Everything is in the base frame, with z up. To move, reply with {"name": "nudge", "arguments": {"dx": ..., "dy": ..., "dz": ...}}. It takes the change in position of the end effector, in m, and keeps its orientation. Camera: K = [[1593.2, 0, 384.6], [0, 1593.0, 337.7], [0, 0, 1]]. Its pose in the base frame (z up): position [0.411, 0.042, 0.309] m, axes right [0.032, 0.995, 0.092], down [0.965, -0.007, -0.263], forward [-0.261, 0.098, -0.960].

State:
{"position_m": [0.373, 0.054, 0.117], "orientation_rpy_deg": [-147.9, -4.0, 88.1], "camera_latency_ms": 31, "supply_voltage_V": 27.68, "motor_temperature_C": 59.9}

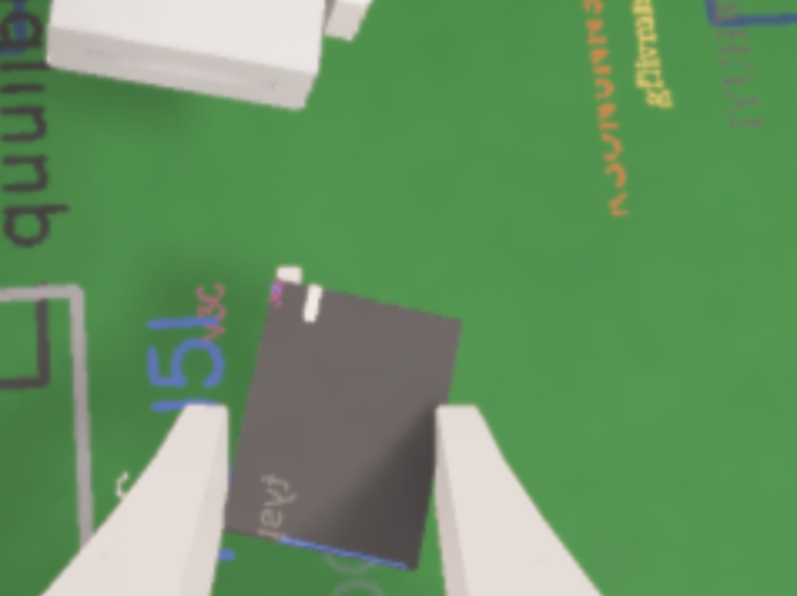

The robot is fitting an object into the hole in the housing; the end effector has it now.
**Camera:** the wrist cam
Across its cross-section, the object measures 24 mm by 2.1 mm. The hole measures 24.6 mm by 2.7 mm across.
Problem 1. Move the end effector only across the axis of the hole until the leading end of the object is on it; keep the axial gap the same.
{"name": "nudge", "arguments": {"dx": -0.003, "dy": -0.027, "dz": 0.000}}
